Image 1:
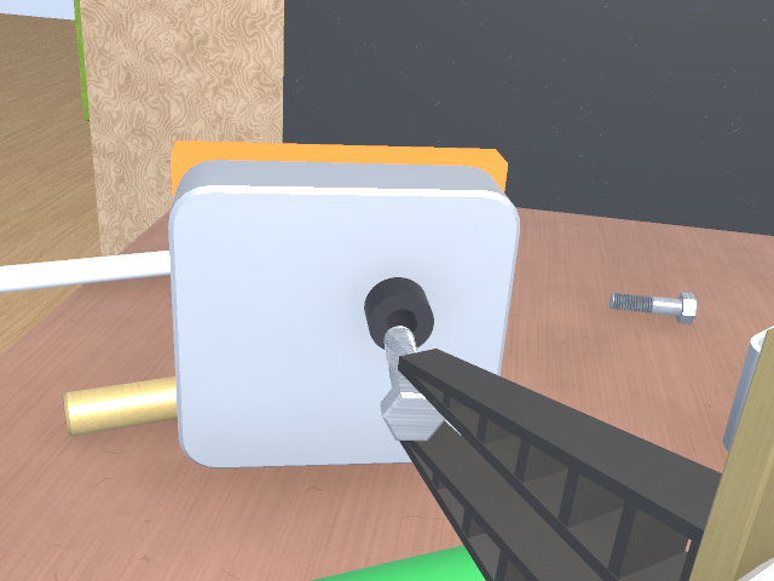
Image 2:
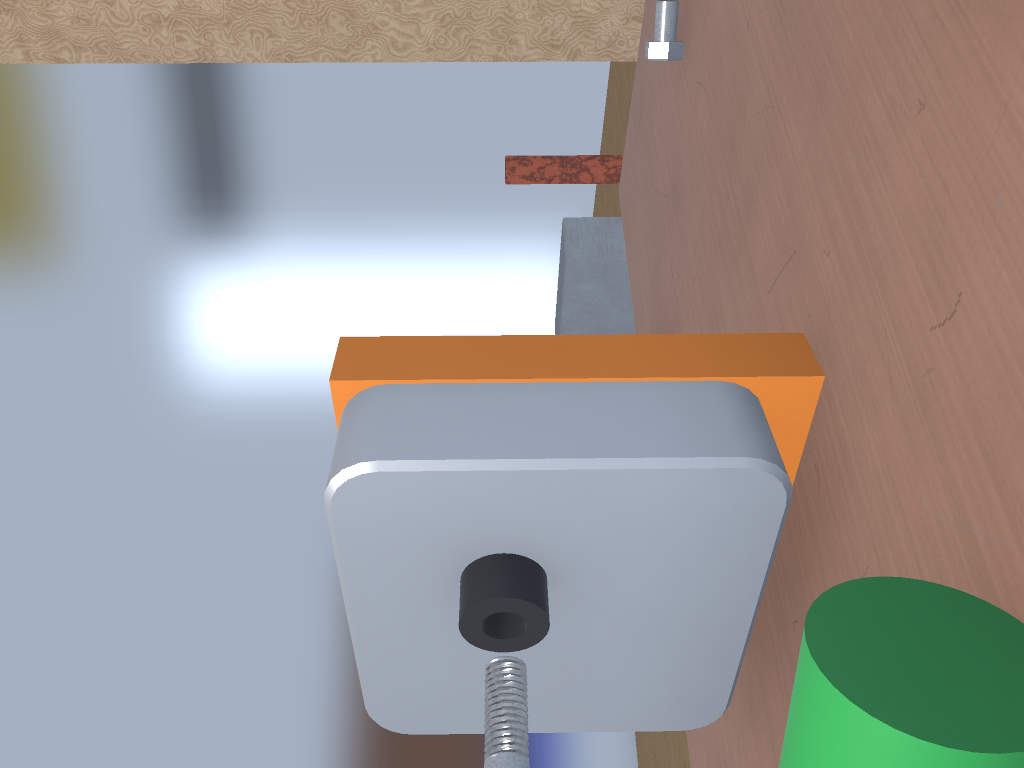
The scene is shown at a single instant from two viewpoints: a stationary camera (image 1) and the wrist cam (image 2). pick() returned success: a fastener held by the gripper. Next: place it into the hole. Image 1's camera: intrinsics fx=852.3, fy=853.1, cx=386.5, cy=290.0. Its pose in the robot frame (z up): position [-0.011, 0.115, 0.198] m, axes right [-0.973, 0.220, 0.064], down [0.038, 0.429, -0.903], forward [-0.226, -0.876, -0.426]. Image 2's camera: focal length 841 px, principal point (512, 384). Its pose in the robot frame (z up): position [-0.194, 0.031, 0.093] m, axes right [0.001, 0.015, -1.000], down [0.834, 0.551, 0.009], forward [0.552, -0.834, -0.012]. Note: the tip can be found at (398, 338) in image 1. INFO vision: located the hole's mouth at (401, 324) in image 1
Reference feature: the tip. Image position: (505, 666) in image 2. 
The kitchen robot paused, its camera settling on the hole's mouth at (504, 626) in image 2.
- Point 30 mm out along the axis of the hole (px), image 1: (420, 383)
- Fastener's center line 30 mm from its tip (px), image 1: (411, 402)
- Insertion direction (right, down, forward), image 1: [-0.13, -0.43, 0.89]
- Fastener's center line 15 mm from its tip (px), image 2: (506, 744)
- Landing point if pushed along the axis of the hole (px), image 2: (505, 631)
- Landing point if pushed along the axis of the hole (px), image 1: (394, 324)

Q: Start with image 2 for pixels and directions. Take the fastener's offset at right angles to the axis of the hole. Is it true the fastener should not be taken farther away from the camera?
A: Yes

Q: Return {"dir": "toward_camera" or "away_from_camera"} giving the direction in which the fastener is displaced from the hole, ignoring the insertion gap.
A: {"dir": "away_from_camera"}

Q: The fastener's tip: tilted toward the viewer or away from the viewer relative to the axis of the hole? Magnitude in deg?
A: Toward, 2.8°

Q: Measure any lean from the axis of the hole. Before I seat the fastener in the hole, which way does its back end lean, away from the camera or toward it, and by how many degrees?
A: Away from the camera, by 2.8 degrees.

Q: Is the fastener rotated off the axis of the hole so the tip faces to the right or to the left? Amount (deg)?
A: Right, 0.1°

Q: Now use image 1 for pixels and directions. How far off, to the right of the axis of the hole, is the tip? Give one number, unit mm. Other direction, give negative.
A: -2
